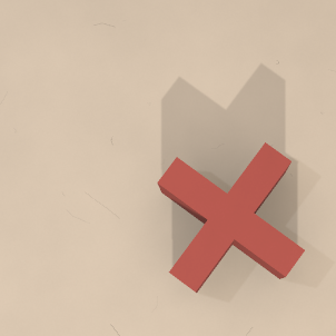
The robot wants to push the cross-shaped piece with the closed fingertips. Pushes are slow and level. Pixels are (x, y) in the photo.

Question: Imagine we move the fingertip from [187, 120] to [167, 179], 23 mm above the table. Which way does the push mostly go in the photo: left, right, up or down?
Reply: down

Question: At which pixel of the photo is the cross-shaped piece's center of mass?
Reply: [229, 220]

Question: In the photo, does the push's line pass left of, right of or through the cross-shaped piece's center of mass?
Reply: Left of it

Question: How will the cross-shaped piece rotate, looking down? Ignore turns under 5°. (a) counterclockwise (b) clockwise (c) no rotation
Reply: a
